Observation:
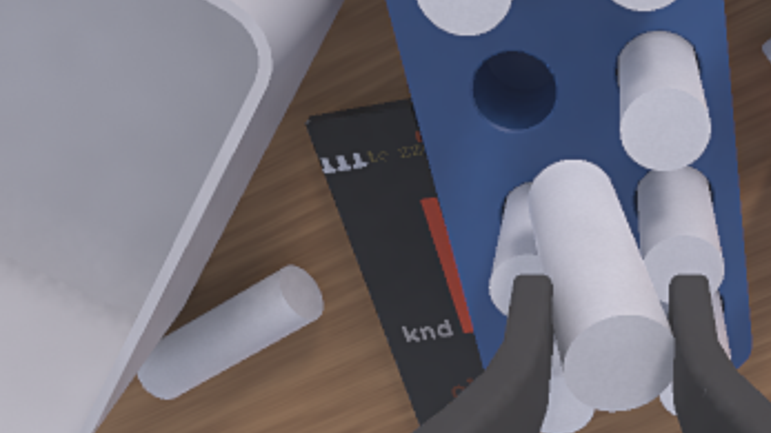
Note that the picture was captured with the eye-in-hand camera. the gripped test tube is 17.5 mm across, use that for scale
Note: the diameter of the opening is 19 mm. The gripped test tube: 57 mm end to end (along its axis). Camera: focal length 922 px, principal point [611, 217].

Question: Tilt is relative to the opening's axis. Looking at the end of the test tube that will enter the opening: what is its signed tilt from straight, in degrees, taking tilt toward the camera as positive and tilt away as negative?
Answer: -4°

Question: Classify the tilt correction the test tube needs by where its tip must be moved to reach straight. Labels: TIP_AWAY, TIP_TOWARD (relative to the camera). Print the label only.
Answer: TIP_TOWARD

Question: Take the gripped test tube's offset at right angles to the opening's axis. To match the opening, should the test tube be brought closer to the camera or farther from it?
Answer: Closer

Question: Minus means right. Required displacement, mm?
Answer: 15 mm

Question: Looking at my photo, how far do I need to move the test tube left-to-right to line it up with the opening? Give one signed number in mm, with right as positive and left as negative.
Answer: -15 mm

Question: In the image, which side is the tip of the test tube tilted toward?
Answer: Left

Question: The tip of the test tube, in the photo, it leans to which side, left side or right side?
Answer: left

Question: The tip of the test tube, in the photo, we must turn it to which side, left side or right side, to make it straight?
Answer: right
